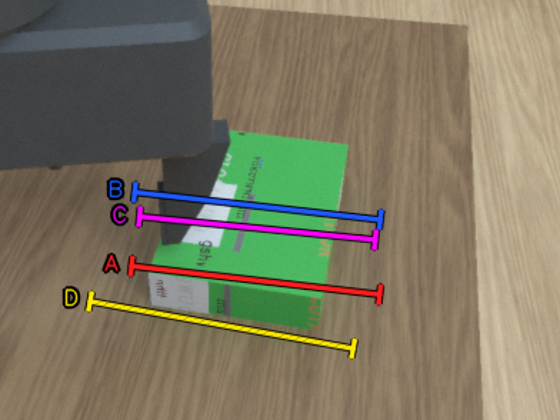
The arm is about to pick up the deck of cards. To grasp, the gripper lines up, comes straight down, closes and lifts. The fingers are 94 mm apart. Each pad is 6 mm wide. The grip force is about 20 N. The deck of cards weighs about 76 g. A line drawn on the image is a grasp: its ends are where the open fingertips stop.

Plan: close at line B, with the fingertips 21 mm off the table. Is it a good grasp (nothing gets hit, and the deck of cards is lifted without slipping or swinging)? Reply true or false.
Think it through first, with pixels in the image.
Open fingertips: (134, 192) and (380, 219)
Way in: clear.
Between the pads: nothing. They close 4 mm short of it.
Answer: false
